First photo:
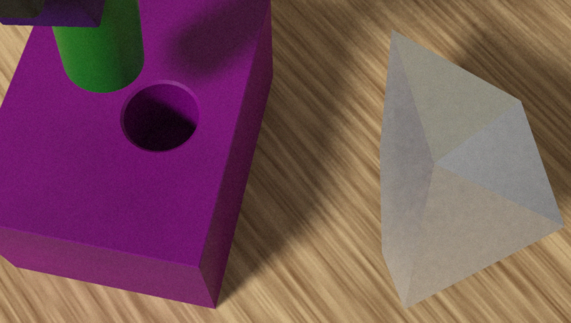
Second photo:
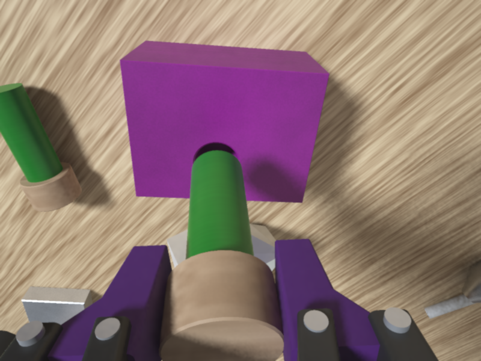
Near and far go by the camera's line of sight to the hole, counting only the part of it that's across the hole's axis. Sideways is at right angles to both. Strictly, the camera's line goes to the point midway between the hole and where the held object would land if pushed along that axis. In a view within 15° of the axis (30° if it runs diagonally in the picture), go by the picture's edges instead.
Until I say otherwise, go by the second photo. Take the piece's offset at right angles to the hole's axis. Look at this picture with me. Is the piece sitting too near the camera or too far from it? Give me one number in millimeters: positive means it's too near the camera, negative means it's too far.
+10.9 mm

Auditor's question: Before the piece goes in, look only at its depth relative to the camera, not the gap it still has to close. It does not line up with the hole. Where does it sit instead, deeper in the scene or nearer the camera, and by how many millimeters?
Nearer the camera, 10.9 mm

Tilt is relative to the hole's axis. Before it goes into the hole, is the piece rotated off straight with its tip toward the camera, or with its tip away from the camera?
It's rotated with its tip toward the camera.

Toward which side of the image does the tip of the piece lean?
Left

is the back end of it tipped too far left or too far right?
right

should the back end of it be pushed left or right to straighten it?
left
